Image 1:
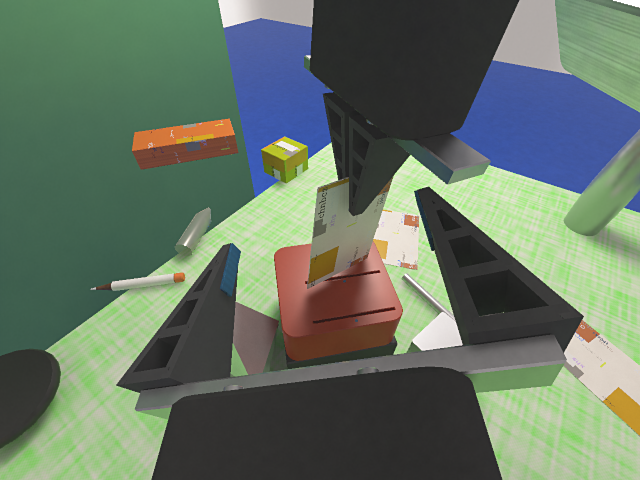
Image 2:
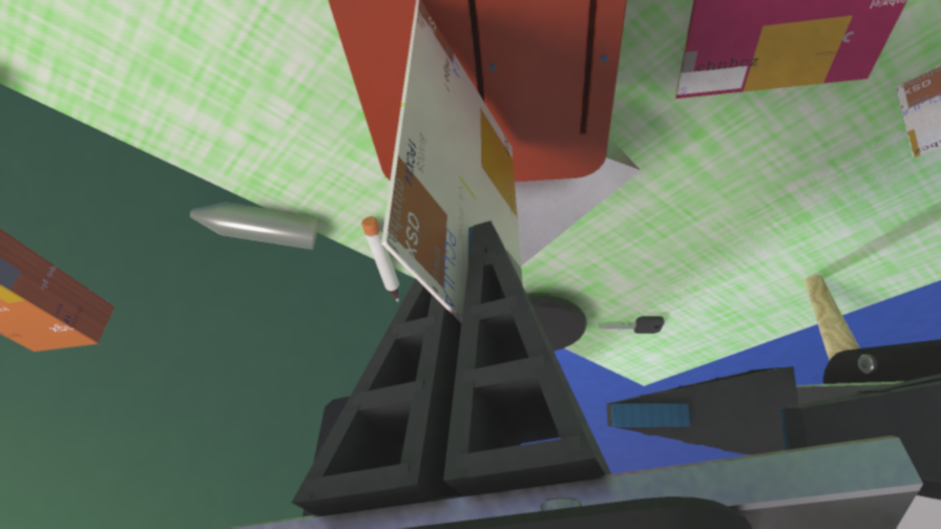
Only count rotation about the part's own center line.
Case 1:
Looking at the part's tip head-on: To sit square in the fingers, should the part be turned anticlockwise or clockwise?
anticlockwise

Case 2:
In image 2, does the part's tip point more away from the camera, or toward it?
away
